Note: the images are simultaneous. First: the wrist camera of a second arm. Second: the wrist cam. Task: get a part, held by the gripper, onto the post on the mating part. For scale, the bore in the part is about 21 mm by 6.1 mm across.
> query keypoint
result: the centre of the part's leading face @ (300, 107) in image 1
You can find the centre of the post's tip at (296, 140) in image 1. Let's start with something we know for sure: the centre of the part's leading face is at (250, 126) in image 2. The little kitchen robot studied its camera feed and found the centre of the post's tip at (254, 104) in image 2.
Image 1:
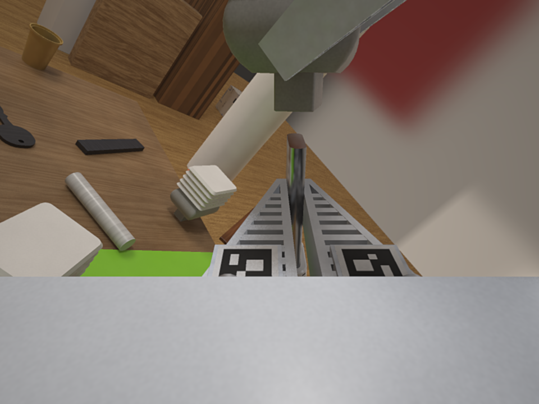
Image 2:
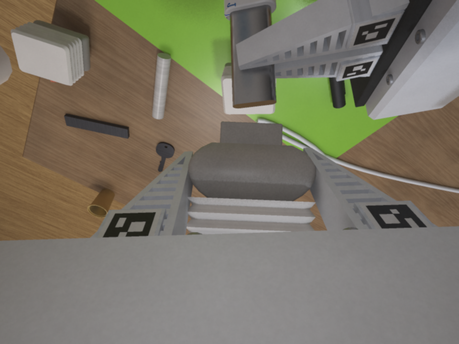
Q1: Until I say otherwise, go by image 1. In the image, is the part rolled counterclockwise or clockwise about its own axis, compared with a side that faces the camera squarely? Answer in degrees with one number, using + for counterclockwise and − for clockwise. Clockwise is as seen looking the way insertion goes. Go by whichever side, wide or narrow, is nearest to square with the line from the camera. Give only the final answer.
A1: -9
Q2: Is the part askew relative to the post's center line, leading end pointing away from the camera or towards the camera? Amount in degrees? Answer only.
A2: towards, 4°
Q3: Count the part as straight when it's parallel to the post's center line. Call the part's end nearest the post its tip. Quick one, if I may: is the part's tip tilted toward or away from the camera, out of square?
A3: Toward
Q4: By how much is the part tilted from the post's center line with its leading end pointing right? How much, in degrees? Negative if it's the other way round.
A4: 1
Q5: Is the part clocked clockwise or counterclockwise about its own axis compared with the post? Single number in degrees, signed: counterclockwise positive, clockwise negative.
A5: -14
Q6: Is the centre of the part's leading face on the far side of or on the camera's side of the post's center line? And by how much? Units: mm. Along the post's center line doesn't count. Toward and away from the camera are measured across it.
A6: far side, 2.0 mm
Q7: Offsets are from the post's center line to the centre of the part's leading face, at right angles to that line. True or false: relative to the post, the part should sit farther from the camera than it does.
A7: False
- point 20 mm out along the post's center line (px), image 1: (298, 79)
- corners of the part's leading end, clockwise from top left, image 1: (273, 111), (289, 104), (321, 104), (313, 112)
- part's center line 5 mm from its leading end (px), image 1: (300, 92)
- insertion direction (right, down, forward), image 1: [0.00, 0.90, 0.43]
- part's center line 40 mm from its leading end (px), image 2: (247, 214)
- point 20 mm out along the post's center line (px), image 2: (256, 146)
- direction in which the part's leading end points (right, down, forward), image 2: [0.04, -0.99, 0.12]
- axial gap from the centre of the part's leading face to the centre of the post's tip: 10.7 mm
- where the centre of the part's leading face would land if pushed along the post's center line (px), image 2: (249, 104)
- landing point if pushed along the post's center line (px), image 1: (298, 138)
